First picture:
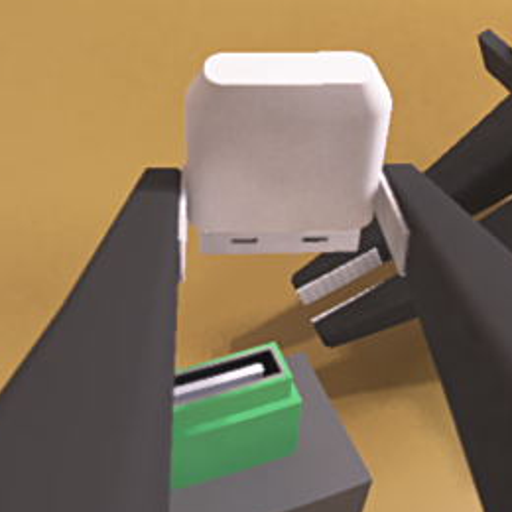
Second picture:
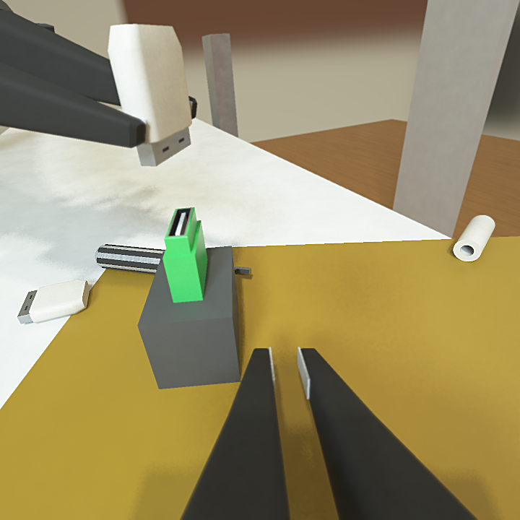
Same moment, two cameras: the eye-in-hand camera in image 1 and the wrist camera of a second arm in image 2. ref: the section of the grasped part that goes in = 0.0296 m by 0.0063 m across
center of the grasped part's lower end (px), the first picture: [277, 242]
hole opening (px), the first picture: [209, 380]
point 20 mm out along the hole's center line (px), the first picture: [207, 325]
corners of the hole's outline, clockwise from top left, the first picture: [135, 385], [270, 348], [282, 372], [144, 411]
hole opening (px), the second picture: [180, 221]
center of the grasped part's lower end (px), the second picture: [168, 154]
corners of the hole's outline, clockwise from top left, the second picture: [177, 209], [190, 208], [183, 235], [168, 236]
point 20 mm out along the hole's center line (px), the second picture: [172, 180]
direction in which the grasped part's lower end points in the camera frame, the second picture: [0.05, 0.84, 0.55]
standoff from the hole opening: 0.0351 m
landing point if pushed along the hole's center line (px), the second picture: [184, 235]
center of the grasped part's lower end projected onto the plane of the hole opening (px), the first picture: [270, 347]

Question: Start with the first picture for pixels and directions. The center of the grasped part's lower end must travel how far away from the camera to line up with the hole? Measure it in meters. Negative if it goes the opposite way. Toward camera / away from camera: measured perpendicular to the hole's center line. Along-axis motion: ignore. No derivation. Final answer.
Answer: -0.0090

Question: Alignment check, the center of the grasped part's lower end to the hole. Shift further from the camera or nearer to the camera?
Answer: nearer

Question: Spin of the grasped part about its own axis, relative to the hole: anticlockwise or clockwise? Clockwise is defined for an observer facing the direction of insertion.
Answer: clockwise

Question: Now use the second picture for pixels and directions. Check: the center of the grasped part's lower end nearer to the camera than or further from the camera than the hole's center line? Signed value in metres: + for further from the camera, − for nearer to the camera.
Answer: -0.0158
